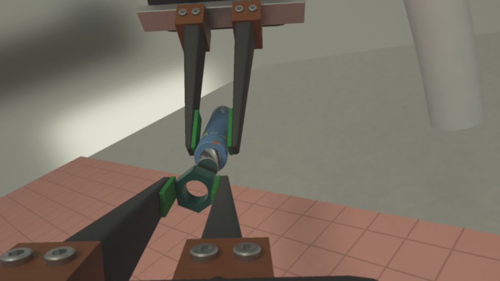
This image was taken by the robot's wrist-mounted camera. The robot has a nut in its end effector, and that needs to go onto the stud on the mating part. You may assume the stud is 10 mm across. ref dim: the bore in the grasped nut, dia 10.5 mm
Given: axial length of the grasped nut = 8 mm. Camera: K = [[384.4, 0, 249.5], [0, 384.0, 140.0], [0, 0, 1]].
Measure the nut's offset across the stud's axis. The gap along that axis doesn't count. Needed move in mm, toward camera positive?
7.7 mm
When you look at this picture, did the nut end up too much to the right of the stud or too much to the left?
left
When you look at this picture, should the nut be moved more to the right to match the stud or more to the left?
right
